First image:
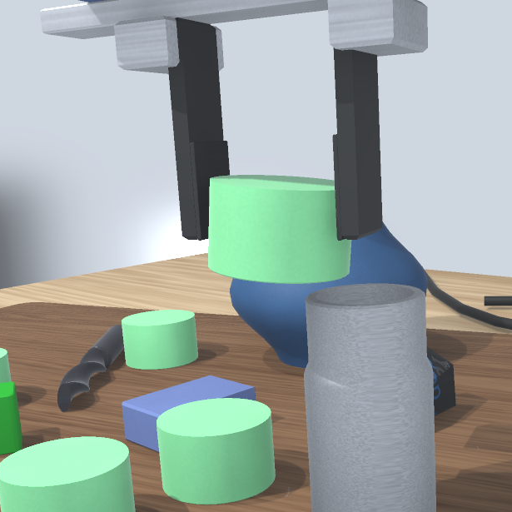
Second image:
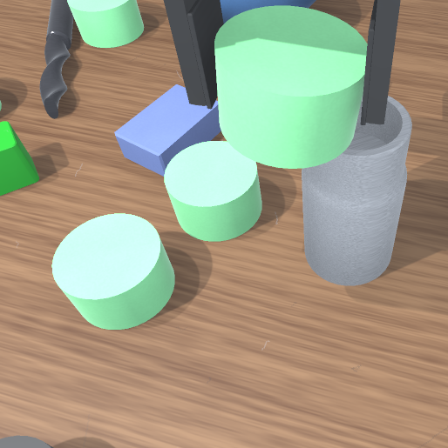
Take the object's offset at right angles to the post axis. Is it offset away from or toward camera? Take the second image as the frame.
Toward
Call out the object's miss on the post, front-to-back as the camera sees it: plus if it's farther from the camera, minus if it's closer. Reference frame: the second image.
-11.3 mm
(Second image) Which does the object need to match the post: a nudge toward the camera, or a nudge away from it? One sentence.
It needs a nudge away from the camera.
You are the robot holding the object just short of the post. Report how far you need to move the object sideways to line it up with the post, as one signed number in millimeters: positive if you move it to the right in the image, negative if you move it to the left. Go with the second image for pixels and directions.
+19.3 mm
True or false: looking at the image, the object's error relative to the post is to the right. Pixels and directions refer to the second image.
False
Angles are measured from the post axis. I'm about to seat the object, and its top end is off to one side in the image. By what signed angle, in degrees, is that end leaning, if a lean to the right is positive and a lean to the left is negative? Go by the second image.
6°
